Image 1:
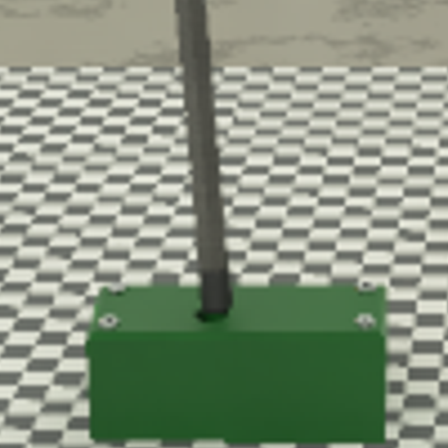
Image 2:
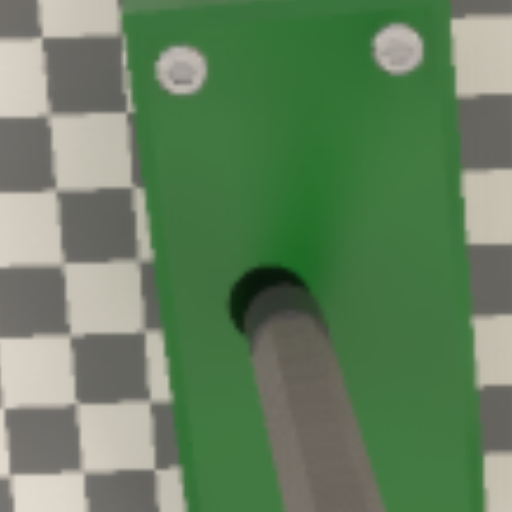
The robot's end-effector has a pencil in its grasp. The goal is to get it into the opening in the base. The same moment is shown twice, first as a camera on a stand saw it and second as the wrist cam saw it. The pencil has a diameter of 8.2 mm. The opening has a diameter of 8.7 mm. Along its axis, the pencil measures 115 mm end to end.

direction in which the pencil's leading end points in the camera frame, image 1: [0.11, 0.88, 0.46]
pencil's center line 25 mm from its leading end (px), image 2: [303, 395]
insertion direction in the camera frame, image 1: [0.06, 0.84, 0.54]
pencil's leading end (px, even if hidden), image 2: [283, 321]

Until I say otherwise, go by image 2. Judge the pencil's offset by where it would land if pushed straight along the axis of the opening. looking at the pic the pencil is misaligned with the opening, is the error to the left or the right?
to the right

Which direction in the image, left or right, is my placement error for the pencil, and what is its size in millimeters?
Right, 1.4 mm
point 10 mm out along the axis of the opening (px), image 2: [269, 340]

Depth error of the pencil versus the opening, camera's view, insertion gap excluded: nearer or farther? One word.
farther

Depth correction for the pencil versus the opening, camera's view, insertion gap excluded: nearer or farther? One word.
nearer
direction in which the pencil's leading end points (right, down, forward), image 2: [-0.08, -0.41, 0.91]

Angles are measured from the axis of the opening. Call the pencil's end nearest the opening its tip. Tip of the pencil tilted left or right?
Left

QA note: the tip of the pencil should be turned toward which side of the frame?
Right
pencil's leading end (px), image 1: [217, 310]

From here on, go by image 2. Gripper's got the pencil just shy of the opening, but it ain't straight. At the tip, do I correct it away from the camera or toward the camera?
Toward
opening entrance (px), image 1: [211, 315]
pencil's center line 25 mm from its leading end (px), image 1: [209, 214]
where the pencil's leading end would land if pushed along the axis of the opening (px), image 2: [283, 318]
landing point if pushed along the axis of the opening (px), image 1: [217, 313]
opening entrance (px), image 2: [270, 305]

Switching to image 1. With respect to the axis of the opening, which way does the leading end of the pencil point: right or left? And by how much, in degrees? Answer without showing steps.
3° right

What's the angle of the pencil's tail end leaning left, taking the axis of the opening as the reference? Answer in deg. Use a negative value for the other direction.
3

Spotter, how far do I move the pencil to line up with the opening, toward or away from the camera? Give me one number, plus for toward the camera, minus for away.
+1.1 mm

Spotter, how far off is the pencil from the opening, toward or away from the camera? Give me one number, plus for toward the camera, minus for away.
-1.1 mm

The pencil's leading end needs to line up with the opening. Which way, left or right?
left

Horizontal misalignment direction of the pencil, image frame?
right
